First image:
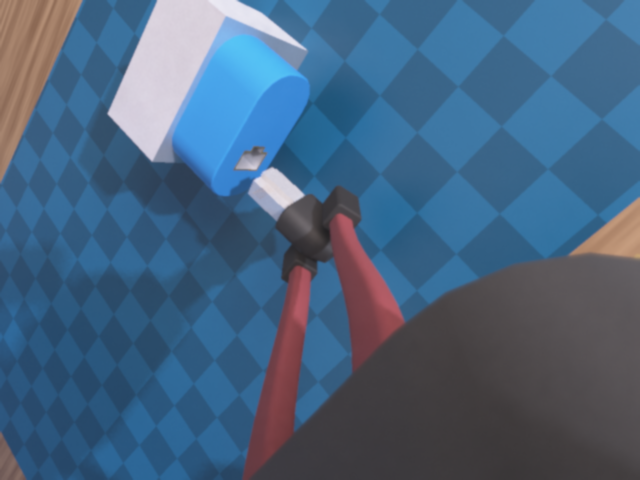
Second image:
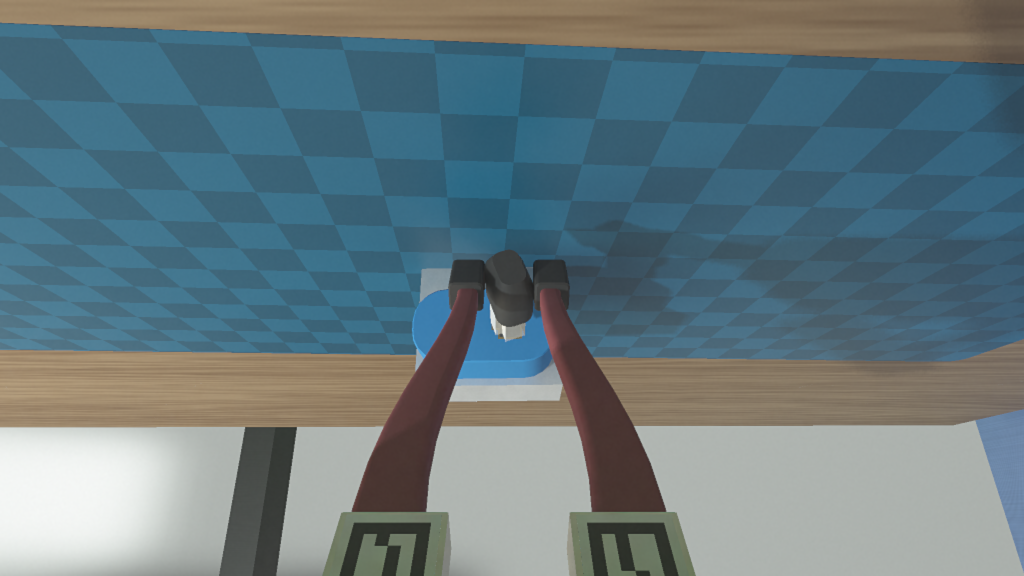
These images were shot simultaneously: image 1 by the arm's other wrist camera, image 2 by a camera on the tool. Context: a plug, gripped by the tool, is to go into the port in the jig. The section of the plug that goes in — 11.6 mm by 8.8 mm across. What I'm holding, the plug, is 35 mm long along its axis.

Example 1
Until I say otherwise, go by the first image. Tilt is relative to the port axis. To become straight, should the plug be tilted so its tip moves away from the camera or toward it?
It should be tilted so its tip moves away from the camera.
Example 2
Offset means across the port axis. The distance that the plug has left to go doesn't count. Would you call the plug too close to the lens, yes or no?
Yes
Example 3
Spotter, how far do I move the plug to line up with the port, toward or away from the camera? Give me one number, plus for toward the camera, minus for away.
-4.5 mm
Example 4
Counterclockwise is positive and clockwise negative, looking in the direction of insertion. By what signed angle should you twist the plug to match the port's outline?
-20°
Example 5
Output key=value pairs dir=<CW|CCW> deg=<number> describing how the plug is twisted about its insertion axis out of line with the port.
dir=CCW deg=20
